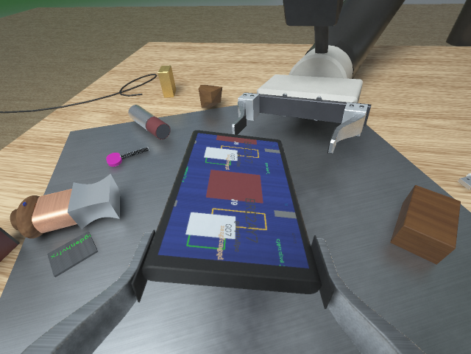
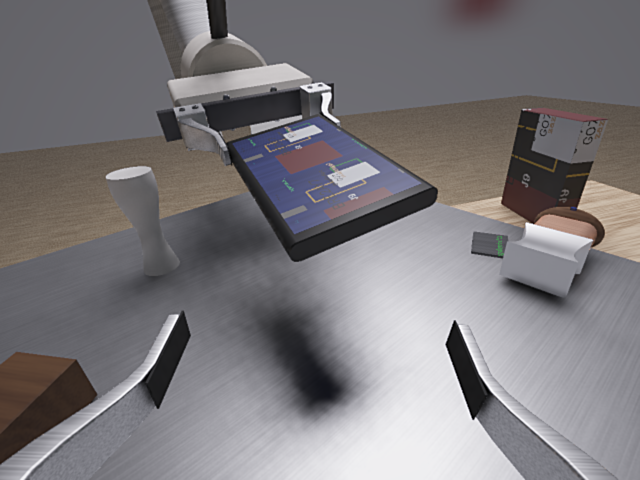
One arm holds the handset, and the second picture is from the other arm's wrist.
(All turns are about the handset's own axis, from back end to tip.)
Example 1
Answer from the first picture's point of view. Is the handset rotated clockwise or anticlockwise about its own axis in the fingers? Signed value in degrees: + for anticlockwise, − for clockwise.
-5
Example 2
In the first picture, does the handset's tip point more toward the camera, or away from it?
away
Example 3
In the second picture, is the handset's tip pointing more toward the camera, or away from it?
toward
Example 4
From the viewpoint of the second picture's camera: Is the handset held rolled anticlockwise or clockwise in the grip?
anticlockwise
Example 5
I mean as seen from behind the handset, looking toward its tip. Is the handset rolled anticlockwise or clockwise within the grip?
clockwise
